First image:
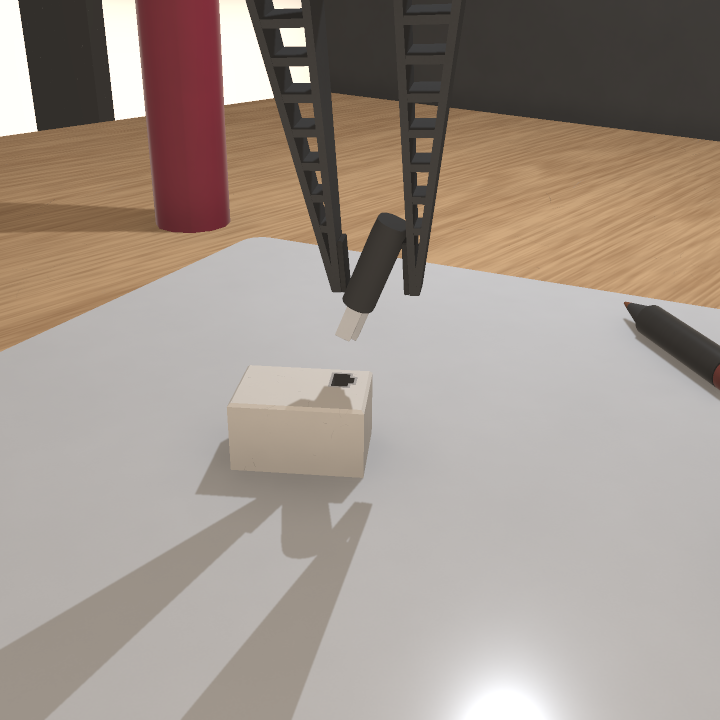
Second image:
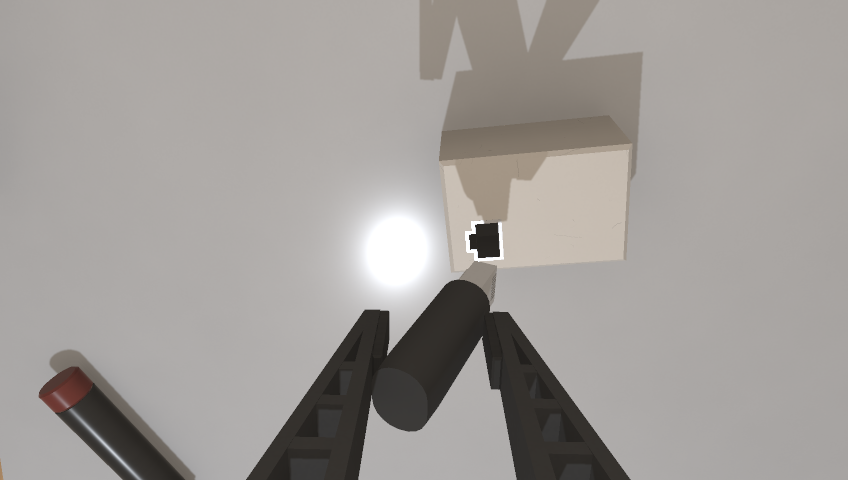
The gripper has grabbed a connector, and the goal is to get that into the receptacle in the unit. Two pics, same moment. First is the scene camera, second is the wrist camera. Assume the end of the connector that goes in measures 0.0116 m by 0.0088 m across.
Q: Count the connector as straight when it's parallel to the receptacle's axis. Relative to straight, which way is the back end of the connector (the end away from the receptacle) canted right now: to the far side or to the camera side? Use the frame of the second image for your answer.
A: Camera side
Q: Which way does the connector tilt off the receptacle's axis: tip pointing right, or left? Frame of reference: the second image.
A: Right
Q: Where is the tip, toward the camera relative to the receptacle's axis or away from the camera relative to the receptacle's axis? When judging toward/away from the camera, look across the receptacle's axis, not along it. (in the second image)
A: Away
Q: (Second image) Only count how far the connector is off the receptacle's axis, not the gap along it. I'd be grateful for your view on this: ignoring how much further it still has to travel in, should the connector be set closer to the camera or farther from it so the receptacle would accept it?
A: closer
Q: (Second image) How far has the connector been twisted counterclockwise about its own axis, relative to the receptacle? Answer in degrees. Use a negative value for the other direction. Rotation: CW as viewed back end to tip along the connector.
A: -8
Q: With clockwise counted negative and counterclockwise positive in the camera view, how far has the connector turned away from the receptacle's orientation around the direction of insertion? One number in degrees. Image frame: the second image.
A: -8°
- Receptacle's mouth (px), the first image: [340, 380]
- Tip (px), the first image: [345, 333]
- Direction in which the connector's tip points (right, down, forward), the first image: [-0.36, 0.80, 0.47]
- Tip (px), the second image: [484, 280]
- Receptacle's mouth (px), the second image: [487, 240]
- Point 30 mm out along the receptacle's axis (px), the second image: [492, 292]
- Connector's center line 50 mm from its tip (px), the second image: [405, 391]
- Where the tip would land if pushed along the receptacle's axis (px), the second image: [482, 244]
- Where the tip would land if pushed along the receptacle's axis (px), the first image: [345, 378]
